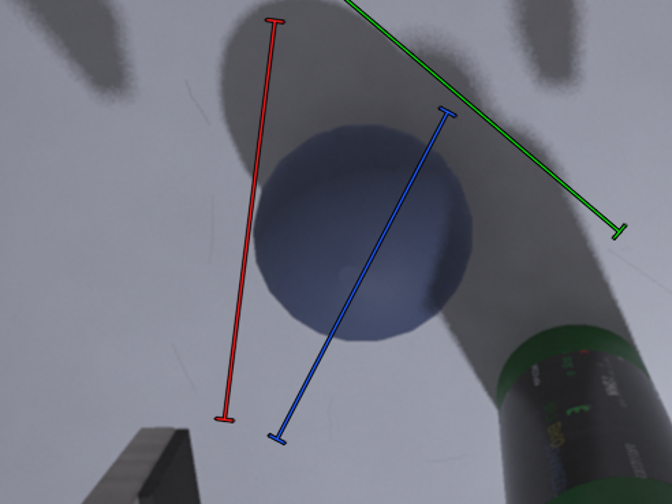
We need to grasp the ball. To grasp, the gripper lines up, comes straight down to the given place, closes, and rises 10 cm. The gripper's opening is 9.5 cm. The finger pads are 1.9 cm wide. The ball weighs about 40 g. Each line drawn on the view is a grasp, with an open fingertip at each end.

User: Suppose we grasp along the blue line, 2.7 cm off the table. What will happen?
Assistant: It's held firmly, and lifts cleanly.
